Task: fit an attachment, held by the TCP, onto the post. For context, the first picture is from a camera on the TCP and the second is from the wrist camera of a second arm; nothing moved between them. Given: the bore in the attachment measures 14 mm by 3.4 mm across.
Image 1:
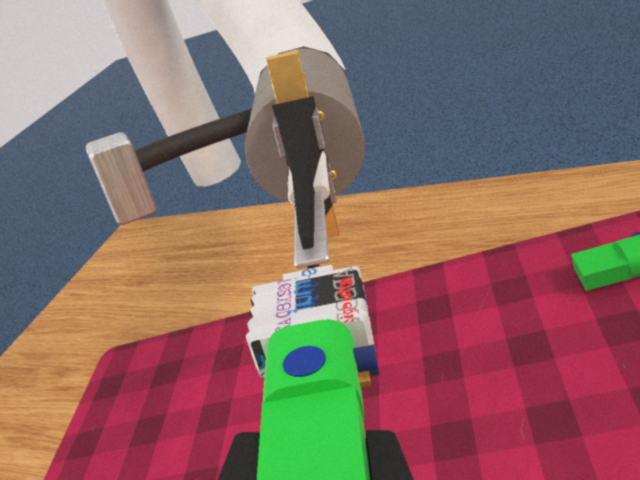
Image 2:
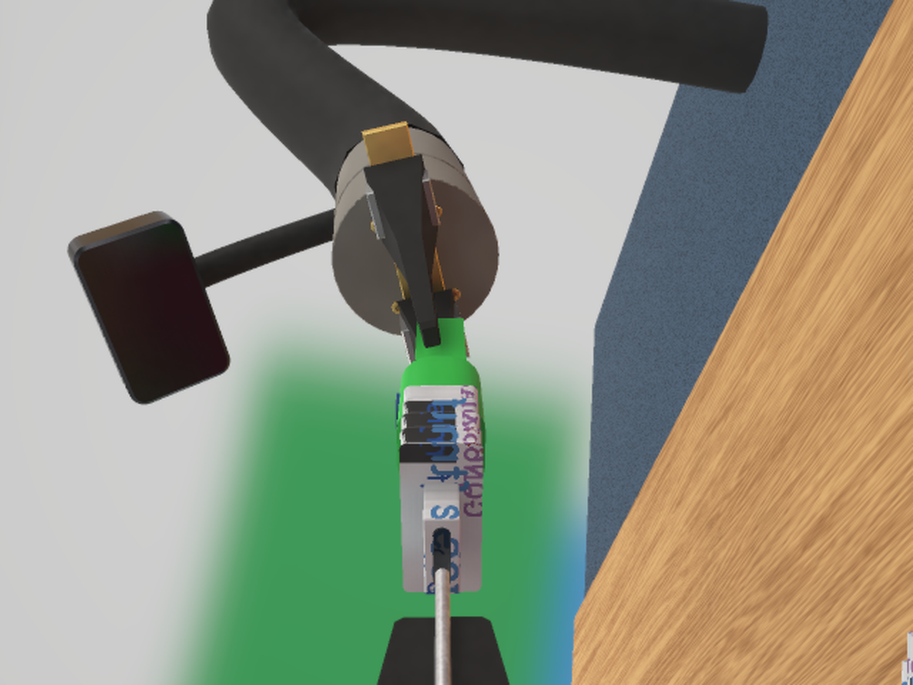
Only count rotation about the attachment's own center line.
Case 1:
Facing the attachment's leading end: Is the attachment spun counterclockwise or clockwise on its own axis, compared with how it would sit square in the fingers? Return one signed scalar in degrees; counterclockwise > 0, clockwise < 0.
-11.8
